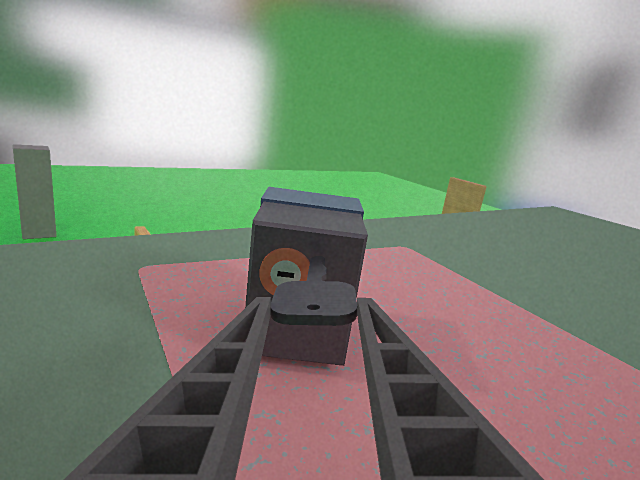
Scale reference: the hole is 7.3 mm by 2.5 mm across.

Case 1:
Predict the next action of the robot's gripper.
Swing the held part's tail end 3° away from the camera, pivoting on its tip. Twist it 7° clockwise, as seen from its tail end. Move the held part 13 mm left and 10 mm away from the camera. Then guide it straight in.
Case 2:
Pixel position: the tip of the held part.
(319, 258)
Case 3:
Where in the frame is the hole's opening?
(285, 274)
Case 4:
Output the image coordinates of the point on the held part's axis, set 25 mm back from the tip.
(317, 280)
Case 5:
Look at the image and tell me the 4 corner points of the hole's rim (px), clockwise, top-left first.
(277, 270), (294, 272), (293, 278), (276, 276)
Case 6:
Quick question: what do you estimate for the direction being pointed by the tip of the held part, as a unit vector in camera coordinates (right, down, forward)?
[0.03, -0.27, 0.96]
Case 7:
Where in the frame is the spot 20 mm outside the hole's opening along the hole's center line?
(281, 295)
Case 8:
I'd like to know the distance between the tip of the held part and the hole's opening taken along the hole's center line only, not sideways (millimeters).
1
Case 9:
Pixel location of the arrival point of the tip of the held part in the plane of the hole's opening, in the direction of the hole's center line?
(319, 257)
